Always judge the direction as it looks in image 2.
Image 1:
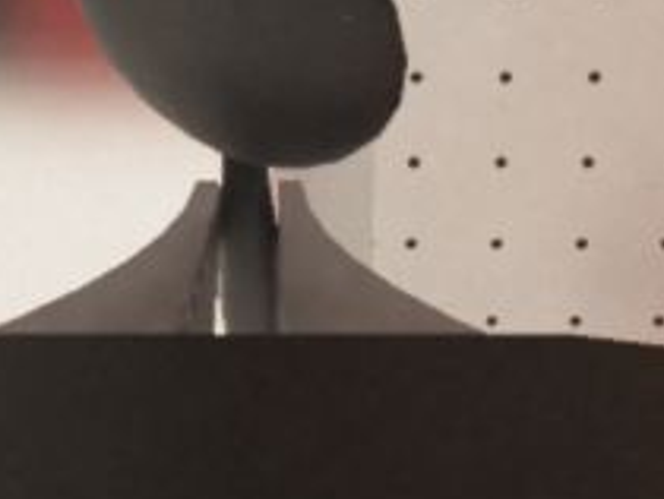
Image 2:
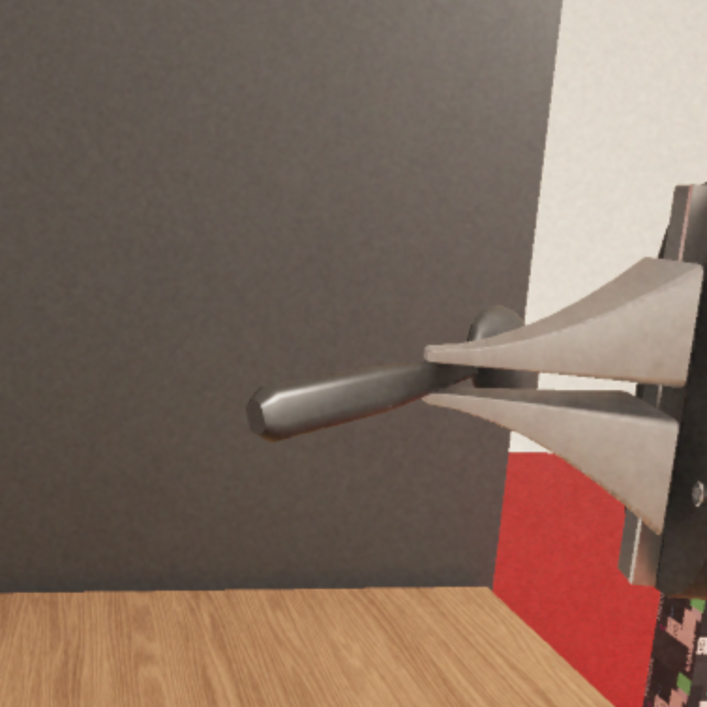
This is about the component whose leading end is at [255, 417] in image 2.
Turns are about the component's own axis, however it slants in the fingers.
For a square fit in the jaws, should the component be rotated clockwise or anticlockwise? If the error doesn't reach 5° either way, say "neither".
Clockwise
